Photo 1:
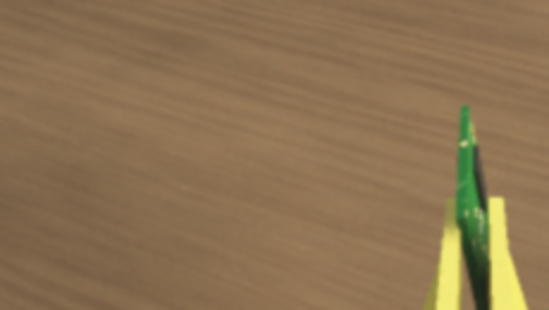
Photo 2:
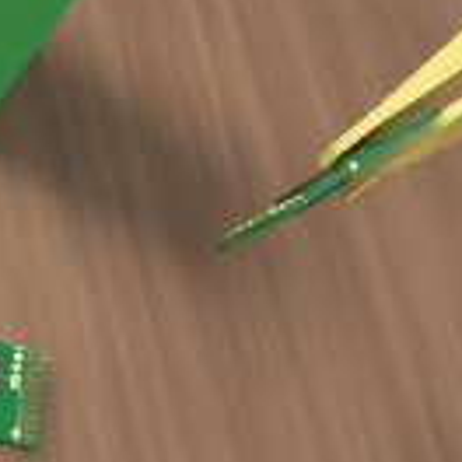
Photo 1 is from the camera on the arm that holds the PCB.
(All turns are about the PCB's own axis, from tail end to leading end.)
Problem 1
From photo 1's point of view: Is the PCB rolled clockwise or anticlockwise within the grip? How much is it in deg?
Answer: anticlockwise, 10°
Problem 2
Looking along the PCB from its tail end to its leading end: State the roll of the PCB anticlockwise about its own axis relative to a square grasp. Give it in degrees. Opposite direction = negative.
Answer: 10
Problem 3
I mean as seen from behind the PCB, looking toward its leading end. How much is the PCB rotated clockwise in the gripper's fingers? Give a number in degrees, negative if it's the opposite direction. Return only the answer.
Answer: -10
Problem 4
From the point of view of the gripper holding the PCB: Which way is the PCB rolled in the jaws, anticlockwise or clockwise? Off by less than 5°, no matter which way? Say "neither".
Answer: anticlockwise
